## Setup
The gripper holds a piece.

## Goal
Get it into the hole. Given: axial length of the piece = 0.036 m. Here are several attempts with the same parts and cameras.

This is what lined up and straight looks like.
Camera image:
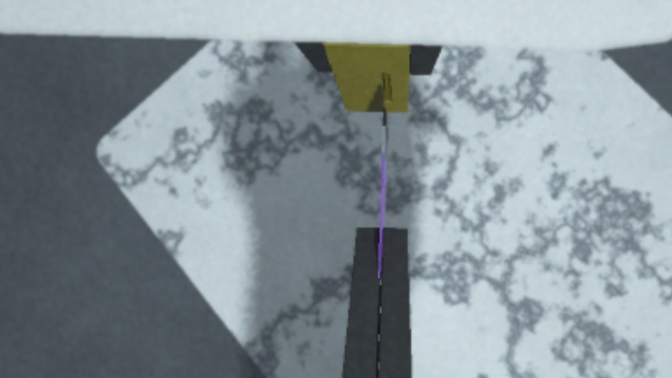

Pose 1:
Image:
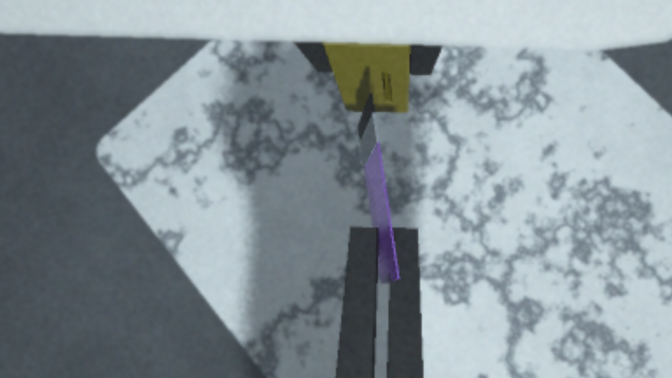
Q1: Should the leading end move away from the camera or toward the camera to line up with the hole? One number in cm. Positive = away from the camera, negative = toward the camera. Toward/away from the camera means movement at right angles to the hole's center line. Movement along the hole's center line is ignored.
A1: 1.22
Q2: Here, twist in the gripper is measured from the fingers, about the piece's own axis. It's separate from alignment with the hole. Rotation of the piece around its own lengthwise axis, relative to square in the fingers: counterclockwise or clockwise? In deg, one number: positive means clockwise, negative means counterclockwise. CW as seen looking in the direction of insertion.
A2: 10.5
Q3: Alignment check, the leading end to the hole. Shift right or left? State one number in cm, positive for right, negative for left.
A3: 0.49
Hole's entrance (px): (386, 88)
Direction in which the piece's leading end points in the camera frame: [-0.16, -0.96, 0.24]

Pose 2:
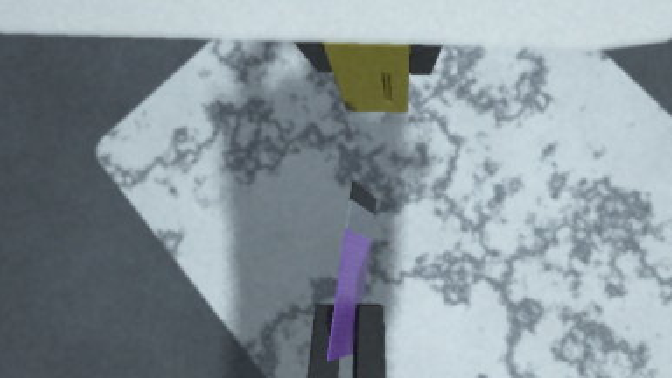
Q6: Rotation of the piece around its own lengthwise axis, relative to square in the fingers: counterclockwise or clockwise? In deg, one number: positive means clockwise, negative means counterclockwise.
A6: -19.7
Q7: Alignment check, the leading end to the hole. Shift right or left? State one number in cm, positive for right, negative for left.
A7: 0.42
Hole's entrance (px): (386, 88)
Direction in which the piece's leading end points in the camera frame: [0.11, -0.96, 0.25]

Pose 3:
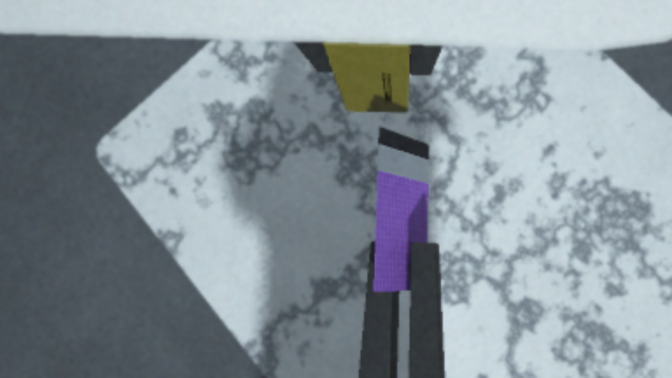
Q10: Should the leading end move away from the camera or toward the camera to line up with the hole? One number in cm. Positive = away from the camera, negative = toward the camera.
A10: -0.42
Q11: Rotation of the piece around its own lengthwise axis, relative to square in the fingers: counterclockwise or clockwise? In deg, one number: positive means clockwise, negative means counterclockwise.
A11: -23.3
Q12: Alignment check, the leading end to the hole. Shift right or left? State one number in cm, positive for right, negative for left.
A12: -0.48
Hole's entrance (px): (386, 88)
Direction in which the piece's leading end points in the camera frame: [0.02, -0.98, 0.21]

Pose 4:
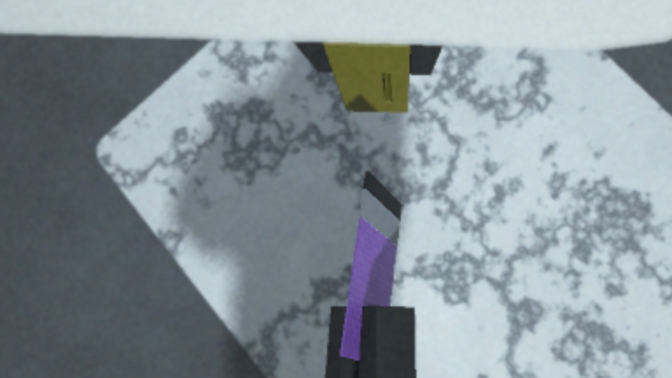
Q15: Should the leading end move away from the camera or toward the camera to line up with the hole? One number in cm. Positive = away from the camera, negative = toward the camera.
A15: 0.50
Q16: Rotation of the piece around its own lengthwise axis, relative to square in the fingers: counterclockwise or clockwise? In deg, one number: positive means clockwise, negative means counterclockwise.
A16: 31.6
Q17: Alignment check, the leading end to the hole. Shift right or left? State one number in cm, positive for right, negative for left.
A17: -0.03
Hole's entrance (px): (386, 88)
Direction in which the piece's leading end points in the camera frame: [0.09, -0.91, 0.41]

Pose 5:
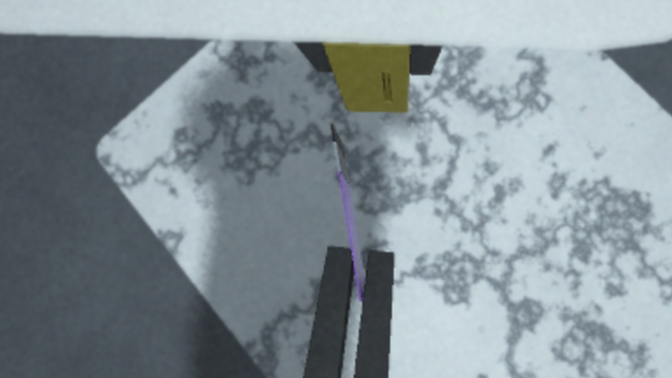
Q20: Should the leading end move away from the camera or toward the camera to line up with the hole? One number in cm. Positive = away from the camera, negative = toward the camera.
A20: 0.52
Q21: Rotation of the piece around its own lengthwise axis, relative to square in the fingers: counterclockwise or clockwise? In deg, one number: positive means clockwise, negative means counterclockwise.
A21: -0.1
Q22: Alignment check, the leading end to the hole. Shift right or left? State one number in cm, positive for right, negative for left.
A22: 1.09
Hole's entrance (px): (386, 88)
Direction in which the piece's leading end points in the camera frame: [-0.19, -0.96, 0.22]

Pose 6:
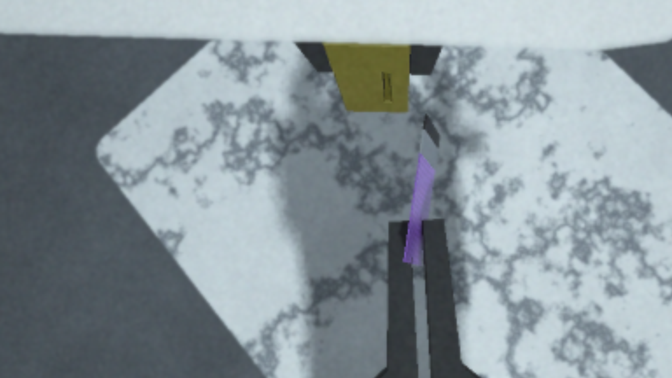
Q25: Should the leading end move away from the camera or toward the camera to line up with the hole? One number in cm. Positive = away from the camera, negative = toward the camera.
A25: -1.68
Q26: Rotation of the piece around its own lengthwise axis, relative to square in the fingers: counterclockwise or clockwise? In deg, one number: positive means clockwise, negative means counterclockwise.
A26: -12.0
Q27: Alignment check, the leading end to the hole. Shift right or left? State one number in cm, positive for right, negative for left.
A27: -1.17
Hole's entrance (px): (386, 88)
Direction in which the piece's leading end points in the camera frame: [0.14, -0.97, 0.22]

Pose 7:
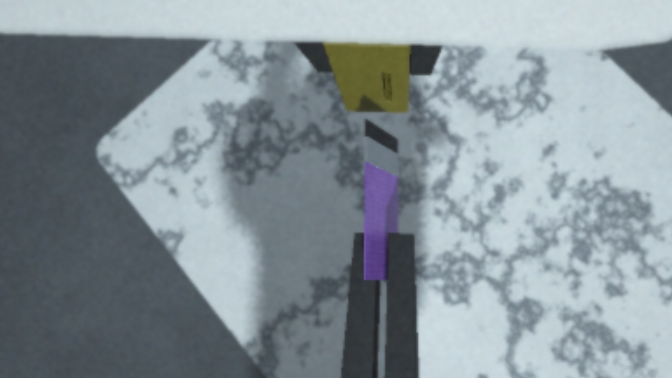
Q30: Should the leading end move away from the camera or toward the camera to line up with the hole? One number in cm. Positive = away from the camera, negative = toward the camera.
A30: -0.81
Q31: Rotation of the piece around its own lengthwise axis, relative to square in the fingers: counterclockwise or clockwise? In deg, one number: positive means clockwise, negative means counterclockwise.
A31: -14.2
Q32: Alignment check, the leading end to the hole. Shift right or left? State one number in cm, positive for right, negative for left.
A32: 0.07
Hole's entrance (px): (386, 88)
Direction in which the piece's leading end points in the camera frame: [-0.01, -0.97, 0.23]
